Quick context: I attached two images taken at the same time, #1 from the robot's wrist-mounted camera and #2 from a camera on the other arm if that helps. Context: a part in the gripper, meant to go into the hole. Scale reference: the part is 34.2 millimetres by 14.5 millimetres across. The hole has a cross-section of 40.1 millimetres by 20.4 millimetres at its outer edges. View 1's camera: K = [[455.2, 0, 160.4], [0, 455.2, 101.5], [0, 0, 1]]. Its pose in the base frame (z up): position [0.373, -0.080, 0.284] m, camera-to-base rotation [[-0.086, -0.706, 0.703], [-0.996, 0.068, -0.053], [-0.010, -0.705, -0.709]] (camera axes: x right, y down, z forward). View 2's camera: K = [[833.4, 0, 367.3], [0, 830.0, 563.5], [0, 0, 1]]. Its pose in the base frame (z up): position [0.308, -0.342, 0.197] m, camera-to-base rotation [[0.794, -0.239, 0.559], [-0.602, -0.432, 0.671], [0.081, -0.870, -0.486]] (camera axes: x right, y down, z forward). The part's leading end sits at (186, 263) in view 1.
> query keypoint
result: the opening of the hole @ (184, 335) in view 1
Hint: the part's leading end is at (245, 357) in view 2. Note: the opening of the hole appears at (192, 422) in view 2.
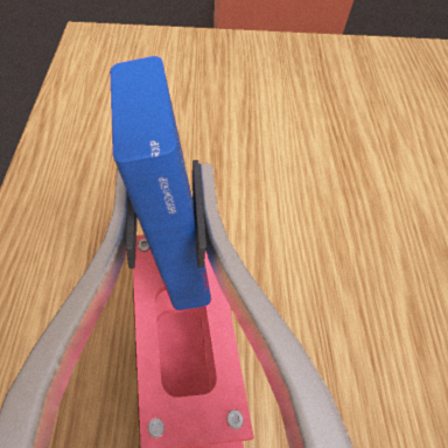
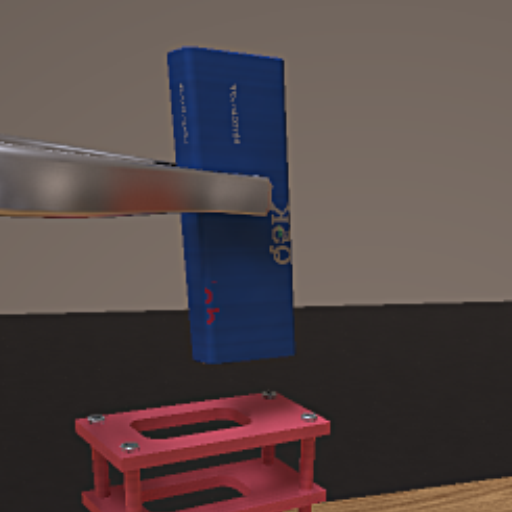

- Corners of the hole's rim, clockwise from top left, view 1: (154, 286), (202, 282), (219, 393), (162, 398)
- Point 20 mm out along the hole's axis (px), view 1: (185, 316)
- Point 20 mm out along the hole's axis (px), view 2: (191, 365)
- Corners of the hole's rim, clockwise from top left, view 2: (124, 421), (229, 406), (258, 423), (150, 441)
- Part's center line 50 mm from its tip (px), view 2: (235, 199)
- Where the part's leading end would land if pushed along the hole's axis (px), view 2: (244, 417)
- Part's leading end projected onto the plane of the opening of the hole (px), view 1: (184, 286)

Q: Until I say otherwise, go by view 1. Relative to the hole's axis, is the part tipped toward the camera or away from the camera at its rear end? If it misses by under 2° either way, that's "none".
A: none

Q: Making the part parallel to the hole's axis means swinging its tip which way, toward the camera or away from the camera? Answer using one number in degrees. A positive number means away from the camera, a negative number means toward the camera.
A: -1

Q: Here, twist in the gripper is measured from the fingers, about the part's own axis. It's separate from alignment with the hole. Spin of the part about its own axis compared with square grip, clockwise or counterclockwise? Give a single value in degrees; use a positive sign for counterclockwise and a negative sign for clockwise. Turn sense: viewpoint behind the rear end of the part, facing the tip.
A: 6

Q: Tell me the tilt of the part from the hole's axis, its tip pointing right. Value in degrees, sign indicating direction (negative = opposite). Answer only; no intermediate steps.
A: 9

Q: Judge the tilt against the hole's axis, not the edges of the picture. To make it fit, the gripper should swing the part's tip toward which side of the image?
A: Left

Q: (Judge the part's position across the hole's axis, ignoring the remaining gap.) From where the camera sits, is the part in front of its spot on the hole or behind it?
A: behind

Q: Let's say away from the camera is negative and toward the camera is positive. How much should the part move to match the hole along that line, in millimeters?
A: +19.2 mm

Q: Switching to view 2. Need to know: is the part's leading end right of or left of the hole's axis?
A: Right

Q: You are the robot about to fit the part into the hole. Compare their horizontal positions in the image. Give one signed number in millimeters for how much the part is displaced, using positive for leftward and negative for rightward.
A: -18.0 mm
